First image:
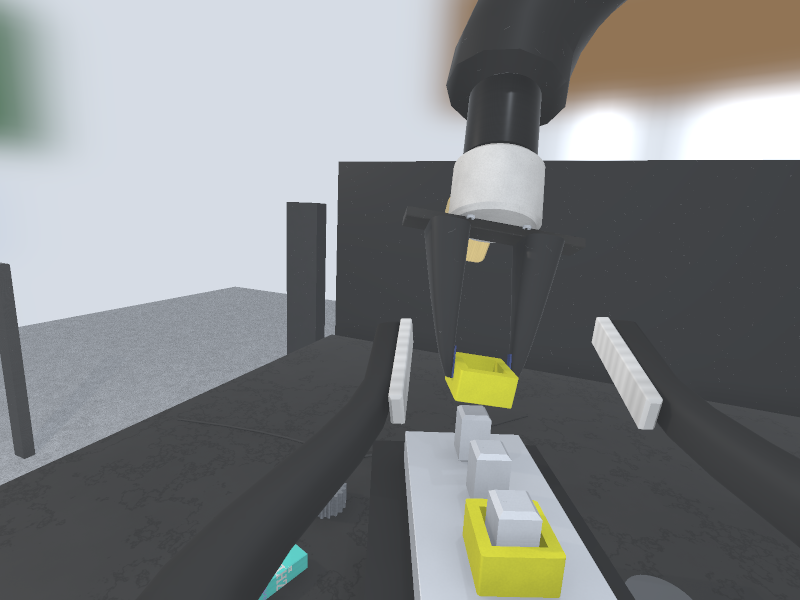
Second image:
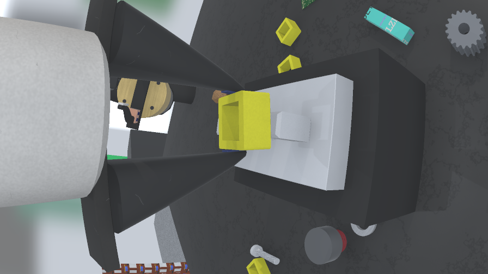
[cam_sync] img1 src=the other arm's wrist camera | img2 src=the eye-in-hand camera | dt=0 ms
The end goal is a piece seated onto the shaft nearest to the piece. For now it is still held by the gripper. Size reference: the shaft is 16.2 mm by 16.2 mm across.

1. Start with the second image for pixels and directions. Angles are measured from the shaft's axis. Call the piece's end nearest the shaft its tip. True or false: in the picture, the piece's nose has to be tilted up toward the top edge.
False

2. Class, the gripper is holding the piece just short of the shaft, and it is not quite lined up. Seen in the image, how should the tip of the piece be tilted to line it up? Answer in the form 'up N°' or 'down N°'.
down 7°

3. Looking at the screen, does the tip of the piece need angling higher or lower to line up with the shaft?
Lower
